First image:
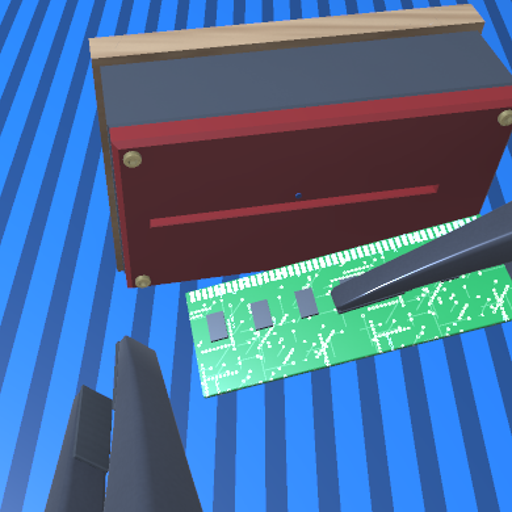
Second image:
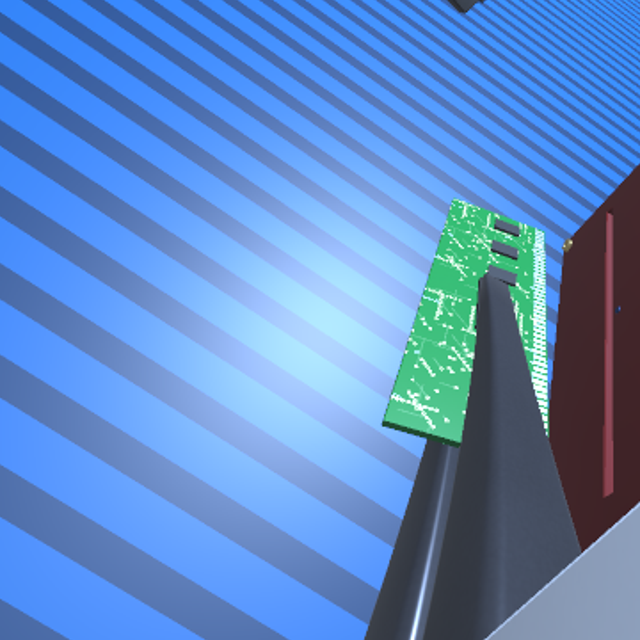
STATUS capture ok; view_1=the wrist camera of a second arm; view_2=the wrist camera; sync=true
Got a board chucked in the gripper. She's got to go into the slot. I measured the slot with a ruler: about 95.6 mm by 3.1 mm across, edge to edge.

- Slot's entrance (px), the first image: [296, 205]
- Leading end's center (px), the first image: [330, 255]
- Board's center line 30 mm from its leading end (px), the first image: [357, 342]
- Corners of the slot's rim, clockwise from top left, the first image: [153, 219], [434, 185], [432, 192], [153, 226]
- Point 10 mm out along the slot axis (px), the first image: [305, 228]
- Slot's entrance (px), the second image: [608, 318]
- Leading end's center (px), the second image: [545, 319]
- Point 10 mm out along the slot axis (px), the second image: [580, 305]
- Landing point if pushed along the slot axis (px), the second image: [600, 343]
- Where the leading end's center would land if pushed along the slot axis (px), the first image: [313, 212]

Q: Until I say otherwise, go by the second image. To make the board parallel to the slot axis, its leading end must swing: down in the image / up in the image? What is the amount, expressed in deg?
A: Down, 5°

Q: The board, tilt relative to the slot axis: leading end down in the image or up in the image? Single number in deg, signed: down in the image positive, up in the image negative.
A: -5

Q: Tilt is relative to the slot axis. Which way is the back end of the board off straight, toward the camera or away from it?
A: Away from the camera, by 6°.

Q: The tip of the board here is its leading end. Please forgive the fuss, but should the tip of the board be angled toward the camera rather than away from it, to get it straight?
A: No

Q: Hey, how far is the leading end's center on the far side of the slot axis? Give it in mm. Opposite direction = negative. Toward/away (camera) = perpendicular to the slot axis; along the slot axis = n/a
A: -0.8

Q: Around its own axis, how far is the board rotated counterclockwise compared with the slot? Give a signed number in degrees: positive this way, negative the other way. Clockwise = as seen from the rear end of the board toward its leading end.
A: 15

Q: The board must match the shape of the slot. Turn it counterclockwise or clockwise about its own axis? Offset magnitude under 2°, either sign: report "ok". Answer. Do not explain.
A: Clockwise

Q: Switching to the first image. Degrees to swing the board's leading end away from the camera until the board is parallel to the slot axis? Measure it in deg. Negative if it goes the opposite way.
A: 8

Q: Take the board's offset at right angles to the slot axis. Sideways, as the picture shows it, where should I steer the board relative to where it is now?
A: Further left

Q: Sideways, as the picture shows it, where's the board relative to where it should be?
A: Too far right
